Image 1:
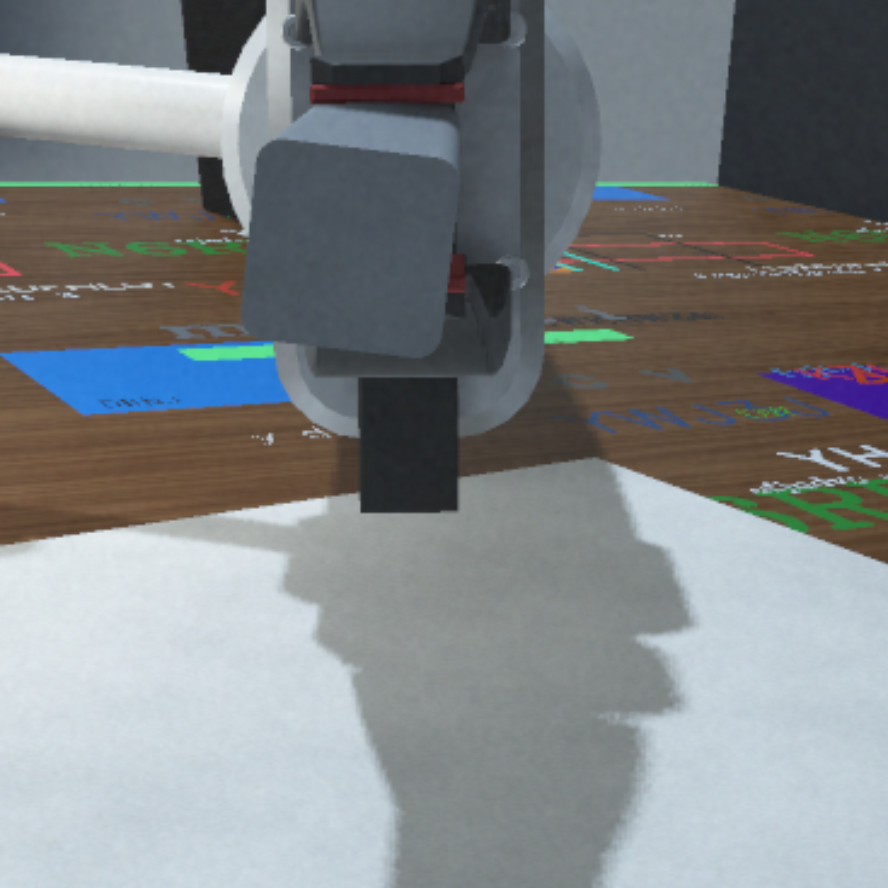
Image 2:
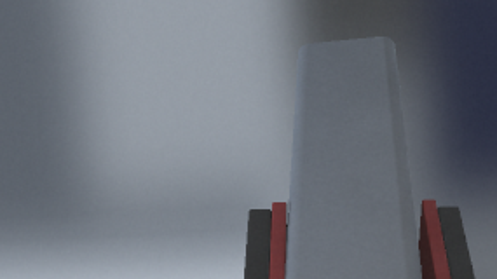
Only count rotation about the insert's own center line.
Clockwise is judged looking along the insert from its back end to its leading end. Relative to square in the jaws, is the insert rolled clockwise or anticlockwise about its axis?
anticlockwise
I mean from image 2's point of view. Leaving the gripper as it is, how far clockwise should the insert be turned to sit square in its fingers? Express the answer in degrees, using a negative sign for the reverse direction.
7
